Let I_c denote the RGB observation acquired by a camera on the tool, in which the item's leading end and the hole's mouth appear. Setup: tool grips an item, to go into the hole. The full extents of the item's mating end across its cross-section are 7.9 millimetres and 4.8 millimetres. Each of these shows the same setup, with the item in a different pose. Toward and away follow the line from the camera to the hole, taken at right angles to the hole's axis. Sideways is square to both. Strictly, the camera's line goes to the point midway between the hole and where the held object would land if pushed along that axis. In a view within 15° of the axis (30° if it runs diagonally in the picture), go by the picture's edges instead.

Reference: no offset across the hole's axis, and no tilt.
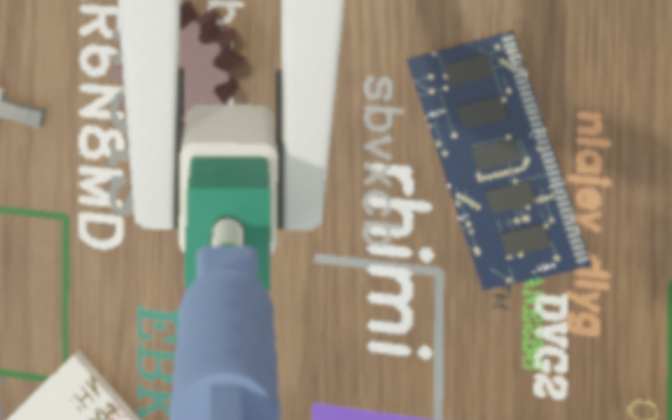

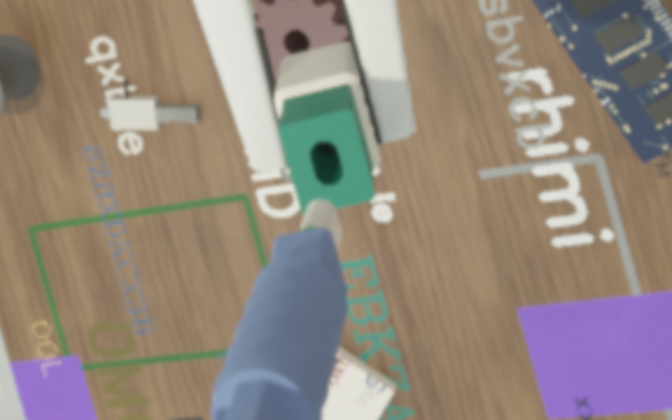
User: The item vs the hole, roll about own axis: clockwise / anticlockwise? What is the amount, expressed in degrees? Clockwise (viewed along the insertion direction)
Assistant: 0°
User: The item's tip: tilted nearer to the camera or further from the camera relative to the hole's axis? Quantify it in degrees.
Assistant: 2° nearer
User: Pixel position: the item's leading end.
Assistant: [324, 222]
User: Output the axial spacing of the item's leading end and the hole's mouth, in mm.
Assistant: 26

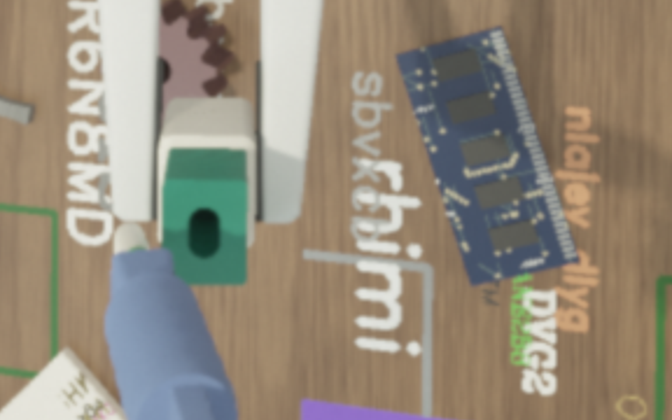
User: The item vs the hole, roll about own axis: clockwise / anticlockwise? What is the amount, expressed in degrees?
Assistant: 0°
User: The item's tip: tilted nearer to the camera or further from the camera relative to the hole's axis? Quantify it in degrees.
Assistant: 2° further
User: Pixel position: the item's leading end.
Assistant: [128, 246]
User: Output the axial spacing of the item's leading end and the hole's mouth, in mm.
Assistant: 1

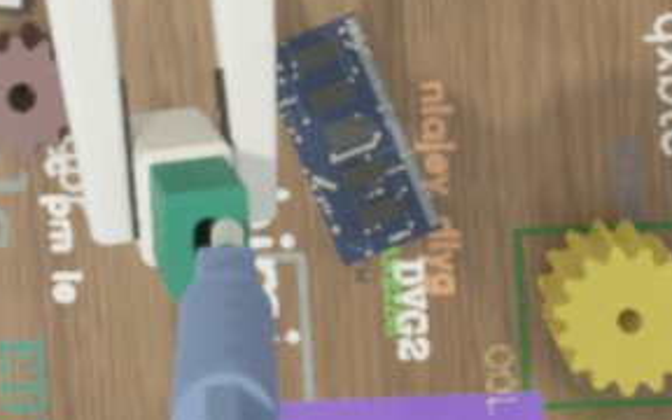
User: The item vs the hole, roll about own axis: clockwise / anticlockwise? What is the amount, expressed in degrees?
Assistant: 0°
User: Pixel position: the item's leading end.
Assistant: [227, 241]
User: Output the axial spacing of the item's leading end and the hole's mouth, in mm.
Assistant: 1

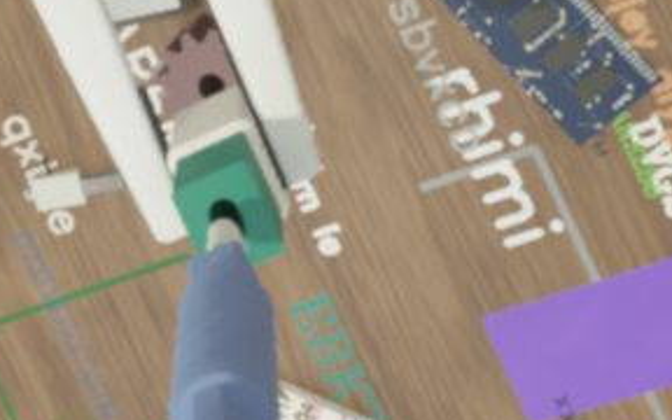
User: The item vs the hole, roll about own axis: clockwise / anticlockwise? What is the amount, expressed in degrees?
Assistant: 0°
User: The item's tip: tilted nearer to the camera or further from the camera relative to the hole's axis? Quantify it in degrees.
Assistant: 0°
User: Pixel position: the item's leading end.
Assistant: [227, 242]
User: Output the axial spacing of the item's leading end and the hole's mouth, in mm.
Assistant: 8

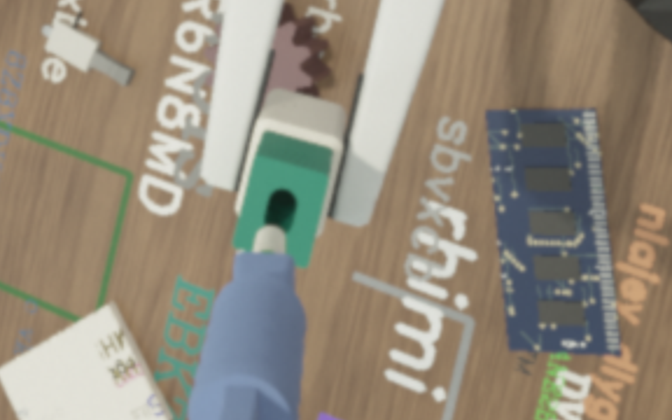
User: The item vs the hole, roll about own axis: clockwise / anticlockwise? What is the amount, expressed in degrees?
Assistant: 13° anticlockwise
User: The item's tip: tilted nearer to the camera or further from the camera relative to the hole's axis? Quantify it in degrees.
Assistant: 0°
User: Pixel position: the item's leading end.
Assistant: [270, 249]
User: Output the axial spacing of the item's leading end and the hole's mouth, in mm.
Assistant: 18

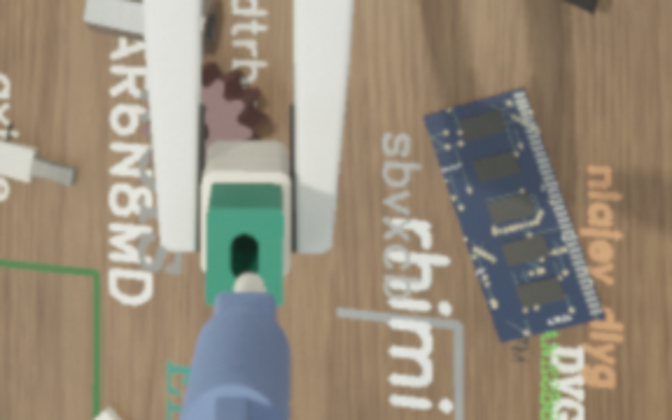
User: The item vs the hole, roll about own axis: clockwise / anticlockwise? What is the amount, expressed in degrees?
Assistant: 1° anticlockwise
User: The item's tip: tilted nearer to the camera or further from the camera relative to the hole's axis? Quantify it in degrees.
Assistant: 4° further
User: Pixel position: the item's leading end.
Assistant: [249, 298]
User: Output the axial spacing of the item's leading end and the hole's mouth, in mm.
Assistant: 21

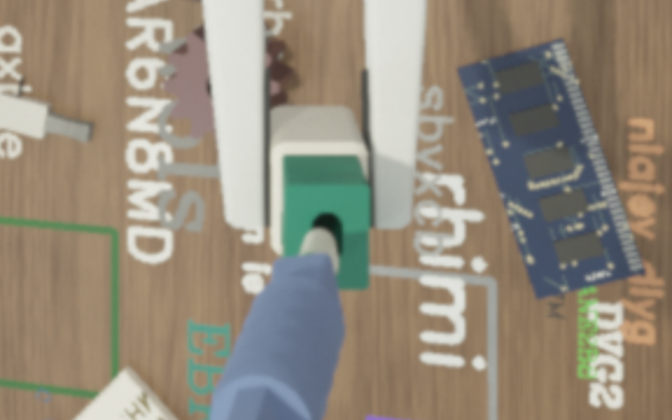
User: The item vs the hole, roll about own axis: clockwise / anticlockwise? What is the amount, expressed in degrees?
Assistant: 12° anticlockwise
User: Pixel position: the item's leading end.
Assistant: [322, 252]
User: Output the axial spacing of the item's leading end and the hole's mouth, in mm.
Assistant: 3
